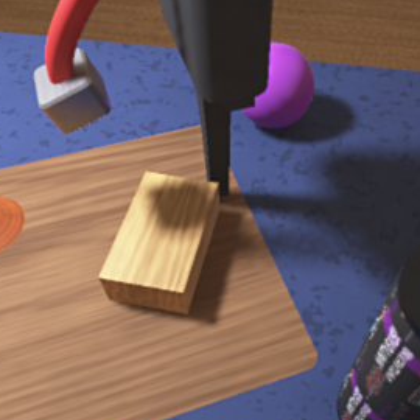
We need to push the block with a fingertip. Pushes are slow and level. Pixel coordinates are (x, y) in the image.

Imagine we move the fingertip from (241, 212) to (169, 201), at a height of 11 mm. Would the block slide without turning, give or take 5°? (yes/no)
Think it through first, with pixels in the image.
In the image, it goes mostly left.
The center of mass is at (165, 239).
The push's line passes above the center of mass.
Pushing left, above the center of mass, turns it counterclockwise.
Answer: no
